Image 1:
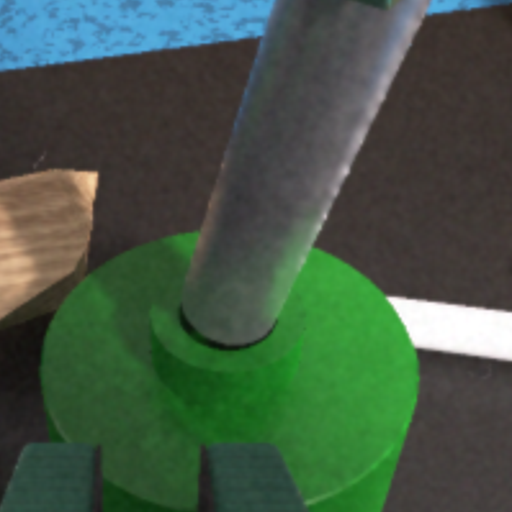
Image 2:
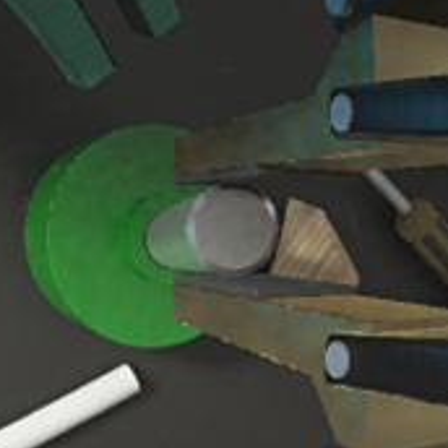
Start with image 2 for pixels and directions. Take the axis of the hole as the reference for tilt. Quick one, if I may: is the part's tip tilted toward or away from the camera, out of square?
Away

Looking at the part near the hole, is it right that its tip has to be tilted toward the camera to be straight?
Yes

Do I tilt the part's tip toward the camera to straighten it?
Yes.
